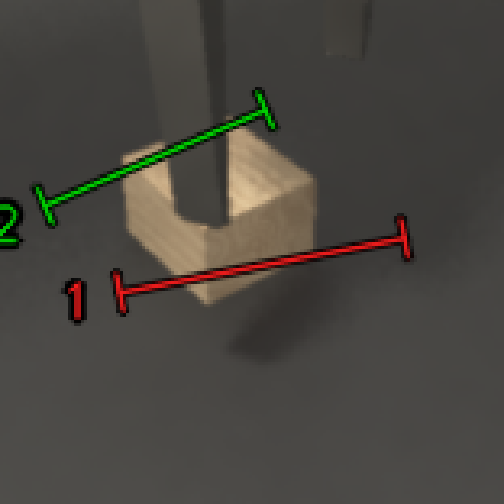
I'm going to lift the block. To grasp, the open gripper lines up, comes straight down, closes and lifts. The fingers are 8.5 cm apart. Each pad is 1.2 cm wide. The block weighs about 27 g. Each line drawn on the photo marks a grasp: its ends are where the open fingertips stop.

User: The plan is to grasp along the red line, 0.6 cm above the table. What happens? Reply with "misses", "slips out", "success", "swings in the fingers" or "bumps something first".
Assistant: slips out
